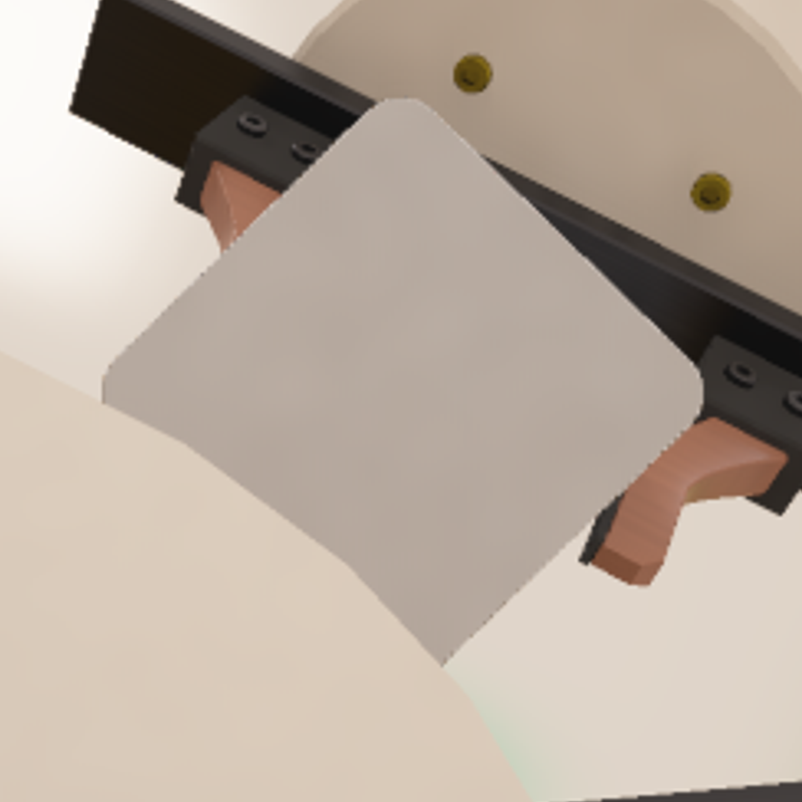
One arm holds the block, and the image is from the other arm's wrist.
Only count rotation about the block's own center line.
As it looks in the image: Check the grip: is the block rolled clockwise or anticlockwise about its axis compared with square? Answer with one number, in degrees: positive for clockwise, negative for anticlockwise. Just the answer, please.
17.4
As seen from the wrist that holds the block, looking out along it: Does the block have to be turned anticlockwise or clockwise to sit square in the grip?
clockwise
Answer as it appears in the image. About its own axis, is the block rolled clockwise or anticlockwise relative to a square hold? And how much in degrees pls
clockwise, 17.4°
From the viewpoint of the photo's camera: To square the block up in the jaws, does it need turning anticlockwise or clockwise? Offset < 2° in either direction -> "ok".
anticlockwise
